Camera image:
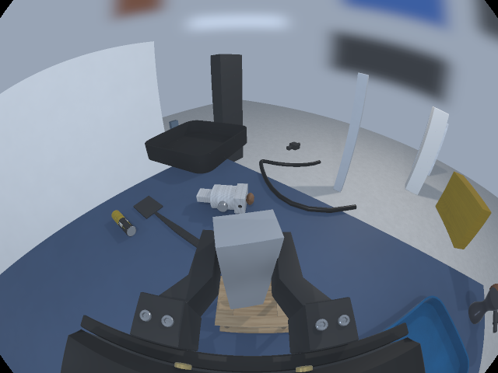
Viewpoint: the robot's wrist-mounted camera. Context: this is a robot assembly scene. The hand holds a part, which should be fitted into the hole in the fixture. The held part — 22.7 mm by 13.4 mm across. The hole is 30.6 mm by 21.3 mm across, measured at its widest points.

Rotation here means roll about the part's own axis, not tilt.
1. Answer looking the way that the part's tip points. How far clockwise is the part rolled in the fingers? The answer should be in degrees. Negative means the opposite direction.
-12

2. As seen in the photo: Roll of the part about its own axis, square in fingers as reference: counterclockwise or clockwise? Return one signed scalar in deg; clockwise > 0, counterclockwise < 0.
-12
